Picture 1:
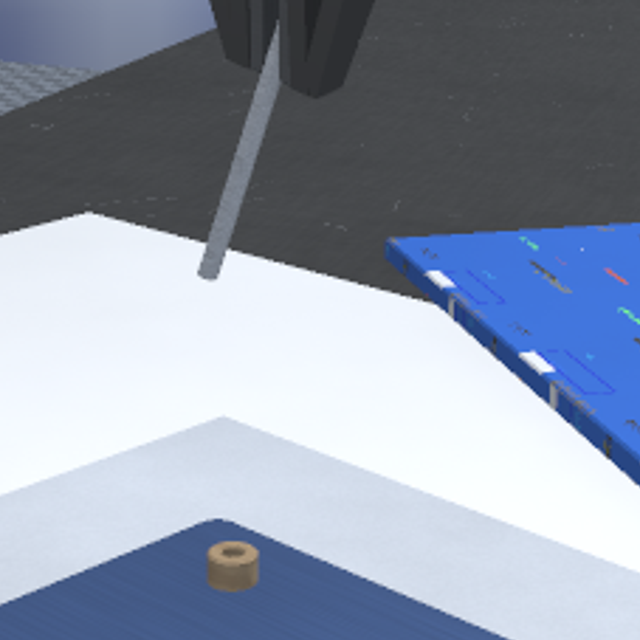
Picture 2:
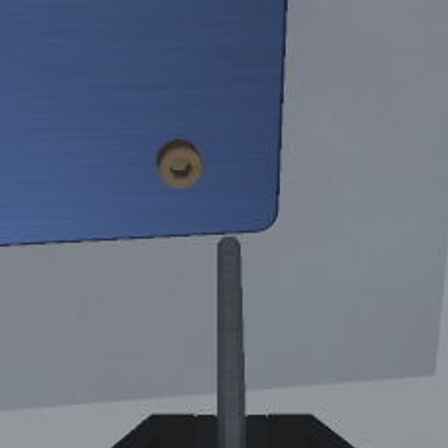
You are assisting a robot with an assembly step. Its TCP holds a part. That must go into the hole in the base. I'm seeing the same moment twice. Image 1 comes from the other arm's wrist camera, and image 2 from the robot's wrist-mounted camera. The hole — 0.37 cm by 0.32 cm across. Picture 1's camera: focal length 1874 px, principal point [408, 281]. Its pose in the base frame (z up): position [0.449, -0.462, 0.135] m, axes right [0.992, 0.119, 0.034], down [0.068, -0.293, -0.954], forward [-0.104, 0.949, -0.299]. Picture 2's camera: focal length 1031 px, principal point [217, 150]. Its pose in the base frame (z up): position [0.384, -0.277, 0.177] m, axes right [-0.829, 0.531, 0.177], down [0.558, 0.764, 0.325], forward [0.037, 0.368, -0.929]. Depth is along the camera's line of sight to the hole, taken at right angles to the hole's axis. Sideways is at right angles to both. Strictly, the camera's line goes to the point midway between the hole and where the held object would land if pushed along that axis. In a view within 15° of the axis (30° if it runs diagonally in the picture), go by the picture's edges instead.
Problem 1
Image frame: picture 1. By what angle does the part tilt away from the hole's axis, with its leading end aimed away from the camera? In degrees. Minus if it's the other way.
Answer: -3
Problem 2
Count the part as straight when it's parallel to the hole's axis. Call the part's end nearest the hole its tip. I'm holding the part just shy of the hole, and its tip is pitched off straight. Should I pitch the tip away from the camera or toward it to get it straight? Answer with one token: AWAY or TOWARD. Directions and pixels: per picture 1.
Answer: AWAY
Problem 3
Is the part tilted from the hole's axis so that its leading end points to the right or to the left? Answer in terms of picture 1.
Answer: Left
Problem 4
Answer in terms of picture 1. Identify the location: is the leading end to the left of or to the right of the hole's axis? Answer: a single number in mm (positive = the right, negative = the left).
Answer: -4
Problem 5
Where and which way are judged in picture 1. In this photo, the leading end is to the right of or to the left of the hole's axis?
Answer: Left
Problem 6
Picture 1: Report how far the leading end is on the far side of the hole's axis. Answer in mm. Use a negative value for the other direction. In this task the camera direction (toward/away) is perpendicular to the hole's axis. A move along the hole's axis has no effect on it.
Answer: -4
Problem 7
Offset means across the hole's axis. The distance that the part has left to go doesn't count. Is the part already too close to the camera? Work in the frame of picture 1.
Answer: Yes
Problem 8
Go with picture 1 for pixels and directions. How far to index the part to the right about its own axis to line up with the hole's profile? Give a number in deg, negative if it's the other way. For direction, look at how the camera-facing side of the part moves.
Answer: -2
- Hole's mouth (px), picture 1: [232, 551]
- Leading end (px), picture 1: [206, 277]
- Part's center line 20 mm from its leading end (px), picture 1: [250, 142]
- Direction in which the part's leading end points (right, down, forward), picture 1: [-0.32, 0.92, 0.21]
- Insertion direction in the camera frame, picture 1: [-0.03, 0.95, 0.30]
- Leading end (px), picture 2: [228, 243]
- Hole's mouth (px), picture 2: [181, 168]
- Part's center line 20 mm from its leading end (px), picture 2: [230, 353]
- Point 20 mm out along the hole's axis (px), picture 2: [200, 213]
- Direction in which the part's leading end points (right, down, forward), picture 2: [0.00, -0.55, 0.84]
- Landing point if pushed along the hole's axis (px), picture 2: [180, 138]
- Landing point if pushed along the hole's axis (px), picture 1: [206, 563]
